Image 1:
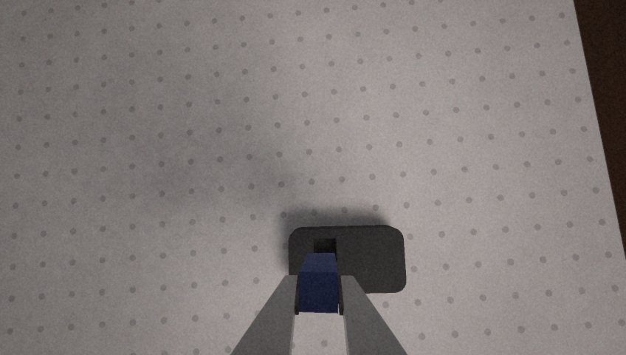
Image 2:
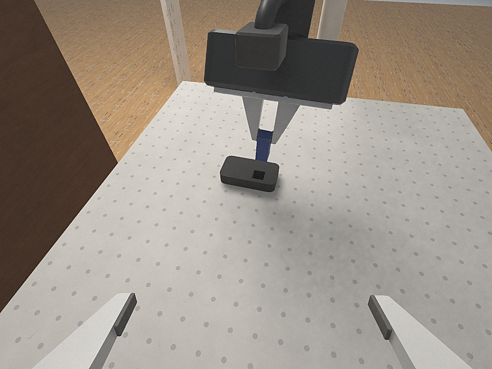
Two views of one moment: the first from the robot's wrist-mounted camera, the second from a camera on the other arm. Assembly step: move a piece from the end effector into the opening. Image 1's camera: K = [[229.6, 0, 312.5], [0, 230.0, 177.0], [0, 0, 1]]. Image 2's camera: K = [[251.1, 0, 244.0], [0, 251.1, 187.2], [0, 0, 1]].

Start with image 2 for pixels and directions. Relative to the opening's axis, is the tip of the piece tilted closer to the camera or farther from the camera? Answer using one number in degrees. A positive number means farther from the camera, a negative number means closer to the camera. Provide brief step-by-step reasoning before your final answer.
If it were straight, the piece would be seen about 48° from end-on
It's seen about 46° from end-on
Its rear end leans 48 - 46 = 2° closer to the camera, so its tip points farther from the camera
Answer: 2
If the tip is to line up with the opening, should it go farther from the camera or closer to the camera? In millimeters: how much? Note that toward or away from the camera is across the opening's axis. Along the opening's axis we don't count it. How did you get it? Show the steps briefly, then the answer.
Image 2: tip at [262, 156], opening at [258, 174]
Image 1: tip at [321, 267], opening at [324, 250]
Let g be the gap along the axis, d the offset away from image 2's camera, and s the offset to the right in image 2
s ≈ 3.2 mm
In image 2 it looks 23.0 mm out along the axis: 0.7 g + 0.72 d = 23.0
In image 1 it looks 8.5 mm out along the axis: 0.21 g + 0.97 d + 0.08 s = 8.5
Solving: g = 31.0 mm, d = 1.8 mm
Answer: closer, 1.8 mm
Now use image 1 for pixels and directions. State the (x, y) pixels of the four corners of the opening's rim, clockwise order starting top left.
[313, 239], [335, 238], [336, 261], [314, 261]
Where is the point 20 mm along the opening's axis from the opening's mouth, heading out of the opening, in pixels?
[325, 257]
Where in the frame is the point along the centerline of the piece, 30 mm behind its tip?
[319, 286]
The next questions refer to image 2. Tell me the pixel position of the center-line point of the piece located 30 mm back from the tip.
[264, 138]
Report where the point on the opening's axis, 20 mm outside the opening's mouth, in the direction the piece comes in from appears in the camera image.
[259, 164]
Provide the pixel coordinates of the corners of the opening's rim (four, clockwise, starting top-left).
[254, 170], [265, 172], [263, 179], [252, 177]
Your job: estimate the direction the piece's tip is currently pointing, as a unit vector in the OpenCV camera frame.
[-0.03, 0.63, 0.78]
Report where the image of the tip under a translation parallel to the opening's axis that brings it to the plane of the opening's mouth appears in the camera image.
[261, 174]
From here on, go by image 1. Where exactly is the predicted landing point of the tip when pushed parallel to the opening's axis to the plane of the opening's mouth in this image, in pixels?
[320, 253]
